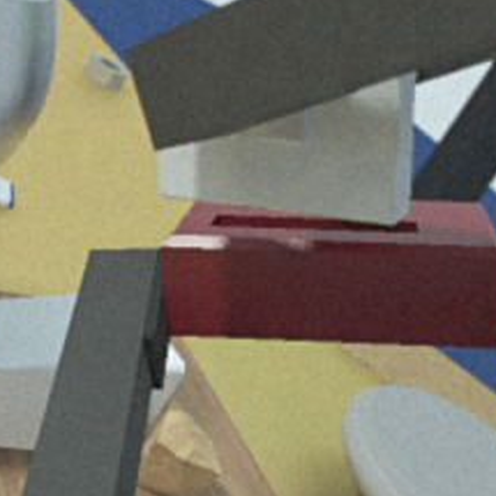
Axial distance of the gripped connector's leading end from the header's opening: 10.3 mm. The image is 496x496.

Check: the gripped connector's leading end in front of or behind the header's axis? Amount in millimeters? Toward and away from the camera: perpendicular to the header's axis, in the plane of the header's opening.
in front, 27.3 mm

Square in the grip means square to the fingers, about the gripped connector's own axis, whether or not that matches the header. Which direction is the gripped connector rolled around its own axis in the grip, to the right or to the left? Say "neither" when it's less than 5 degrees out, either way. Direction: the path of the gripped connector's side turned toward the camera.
right

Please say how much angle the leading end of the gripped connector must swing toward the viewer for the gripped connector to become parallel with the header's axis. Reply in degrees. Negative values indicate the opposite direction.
0

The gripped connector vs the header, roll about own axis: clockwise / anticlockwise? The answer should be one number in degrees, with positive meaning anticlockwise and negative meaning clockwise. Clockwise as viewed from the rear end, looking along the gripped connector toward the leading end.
-19
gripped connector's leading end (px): (280, 204)
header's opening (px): (314, 223)
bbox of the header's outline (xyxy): [209, 214, 418, 233]
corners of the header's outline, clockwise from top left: (216, 214), (416, 221), (418, 233), (209, 226)
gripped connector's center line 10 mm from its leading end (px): (281, 126)
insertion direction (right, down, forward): [-0.02, 0.96, 0.28]
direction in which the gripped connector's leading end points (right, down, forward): [-0.02, 0.96, 0.28]
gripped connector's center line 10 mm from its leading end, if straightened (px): (281, 126)
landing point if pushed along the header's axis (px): (280, 280)
